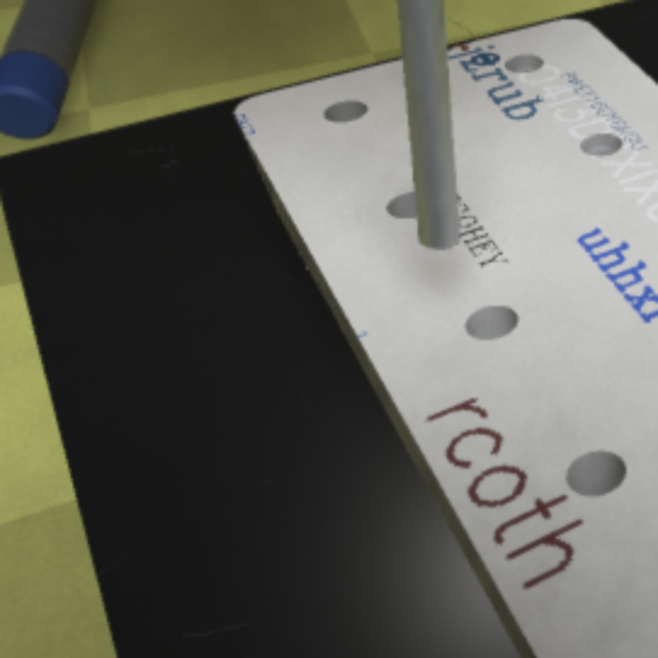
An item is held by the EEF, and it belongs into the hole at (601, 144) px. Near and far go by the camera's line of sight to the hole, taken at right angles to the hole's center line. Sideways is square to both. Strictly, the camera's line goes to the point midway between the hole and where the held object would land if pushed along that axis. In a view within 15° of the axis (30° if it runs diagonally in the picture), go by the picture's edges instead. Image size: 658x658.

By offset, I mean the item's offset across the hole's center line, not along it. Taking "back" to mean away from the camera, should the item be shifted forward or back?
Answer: back

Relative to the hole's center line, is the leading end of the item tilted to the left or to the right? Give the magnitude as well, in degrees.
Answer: 10° left

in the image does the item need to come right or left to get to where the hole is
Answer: right

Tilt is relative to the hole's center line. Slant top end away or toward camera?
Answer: toward

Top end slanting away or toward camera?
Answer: away
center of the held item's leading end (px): [440, 244]
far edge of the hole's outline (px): [598, 133]
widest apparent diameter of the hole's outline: 43 px
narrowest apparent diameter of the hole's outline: 23 px
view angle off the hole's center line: 58°
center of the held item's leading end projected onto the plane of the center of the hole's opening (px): [462, 317]
